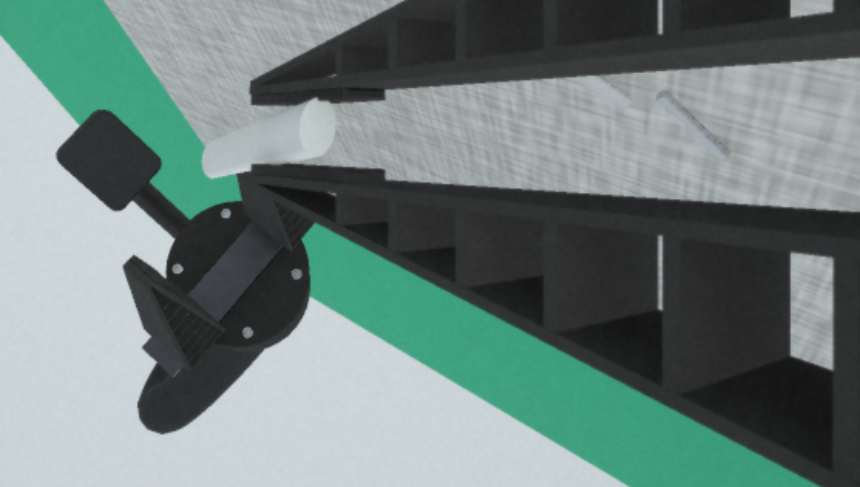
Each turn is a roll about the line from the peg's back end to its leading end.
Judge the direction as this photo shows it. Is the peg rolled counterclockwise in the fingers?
no
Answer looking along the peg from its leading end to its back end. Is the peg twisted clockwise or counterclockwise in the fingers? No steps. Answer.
counterclockwise
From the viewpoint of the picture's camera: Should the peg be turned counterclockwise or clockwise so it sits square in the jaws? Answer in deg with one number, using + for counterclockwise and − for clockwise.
11
